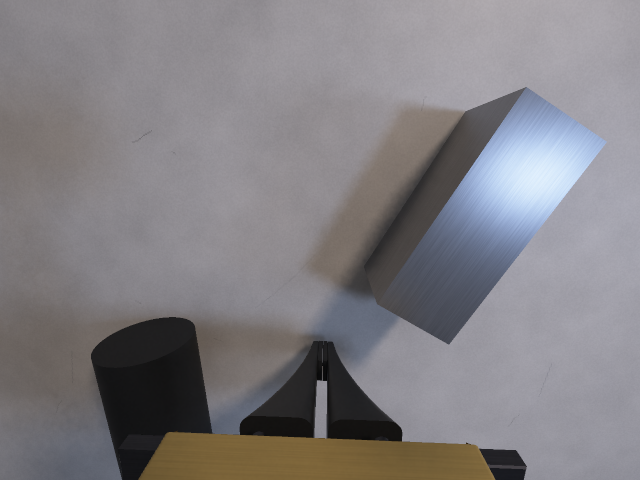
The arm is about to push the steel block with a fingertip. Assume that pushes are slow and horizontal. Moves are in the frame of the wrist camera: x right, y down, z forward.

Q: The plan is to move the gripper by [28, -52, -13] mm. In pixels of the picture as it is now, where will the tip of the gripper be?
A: [384, 245]

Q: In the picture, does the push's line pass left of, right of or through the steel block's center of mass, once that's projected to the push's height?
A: Left of it

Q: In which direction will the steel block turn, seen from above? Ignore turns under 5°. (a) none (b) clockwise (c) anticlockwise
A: b
